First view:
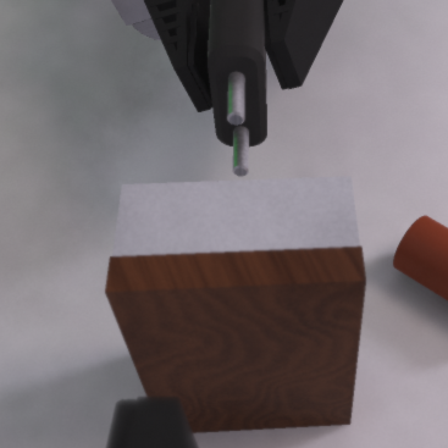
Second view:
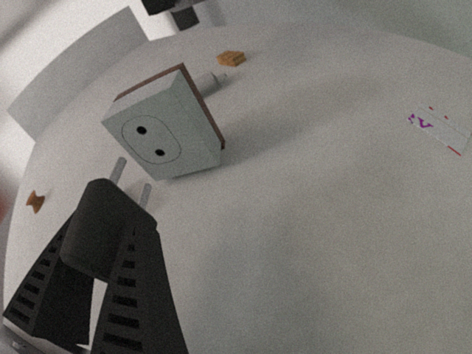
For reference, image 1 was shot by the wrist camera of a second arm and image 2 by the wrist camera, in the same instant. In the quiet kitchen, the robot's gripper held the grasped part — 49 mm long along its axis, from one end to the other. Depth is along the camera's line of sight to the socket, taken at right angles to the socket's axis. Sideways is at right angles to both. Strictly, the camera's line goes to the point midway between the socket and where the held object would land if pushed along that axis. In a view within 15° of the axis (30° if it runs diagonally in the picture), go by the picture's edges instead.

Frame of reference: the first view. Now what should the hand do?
Swing the grasped part's rear end 2 degrees to the far side, pivoting on its tip. Shift the grasped part 6.2 mm right and 6.9 mm to the far side. Then push it straight in.
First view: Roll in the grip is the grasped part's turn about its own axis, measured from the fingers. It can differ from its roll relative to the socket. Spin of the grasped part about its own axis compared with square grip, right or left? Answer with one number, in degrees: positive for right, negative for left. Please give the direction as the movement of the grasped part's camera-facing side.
17
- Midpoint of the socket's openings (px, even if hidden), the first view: [263, 253]
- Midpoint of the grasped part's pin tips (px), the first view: [238, 147]
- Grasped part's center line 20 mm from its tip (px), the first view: [239, 95]
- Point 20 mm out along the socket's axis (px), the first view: [262, 193]
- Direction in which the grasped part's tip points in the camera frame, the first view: [0.06, 0.83, -0.55]
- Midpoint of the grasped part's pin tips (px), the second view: [135, 173]
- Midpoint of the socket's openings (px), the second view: [151, 142]
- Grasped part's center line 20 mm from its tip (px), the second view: [122, 210]
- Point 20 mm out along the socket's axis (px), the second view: [141, 168]
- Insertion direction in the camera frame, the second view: [-0.01, -0.79, 0.61]
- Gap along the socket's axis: 30.1 mm
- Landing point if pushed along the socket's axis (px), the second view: [151, 130]
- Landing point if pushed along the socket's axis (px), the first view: [237, 234]
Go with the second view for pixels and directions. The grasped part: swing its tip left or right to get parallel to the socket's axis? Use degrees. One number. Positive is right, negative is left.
-2
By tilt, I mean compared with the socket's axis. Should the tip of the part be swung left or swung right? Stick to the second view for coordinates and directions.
It should be swung left.
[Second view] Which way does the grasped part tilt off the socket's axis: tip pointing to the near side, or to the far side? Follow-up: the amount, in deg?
1 degree to the far side
